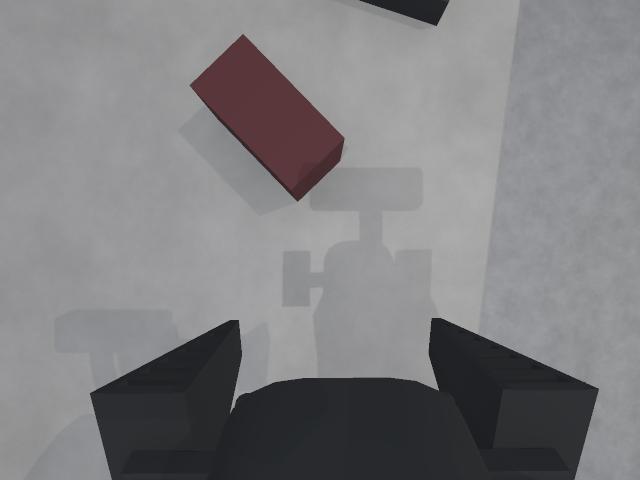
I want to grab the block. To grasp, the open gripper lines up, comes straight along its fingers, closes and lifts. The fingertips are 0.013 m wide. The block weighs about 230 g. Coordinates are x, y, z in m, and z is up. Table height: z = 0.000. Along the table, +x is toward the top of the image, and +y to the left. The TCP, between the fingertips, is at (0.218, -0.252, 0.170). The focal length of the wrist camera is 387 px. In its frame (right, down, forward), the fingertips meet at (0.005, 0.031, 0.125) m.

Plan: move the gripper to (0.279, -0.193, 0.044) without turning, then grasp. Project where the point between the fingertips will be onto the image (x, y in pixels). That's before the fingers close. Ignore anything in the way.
(238, 197)

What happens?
A finger hits the block on the way in.
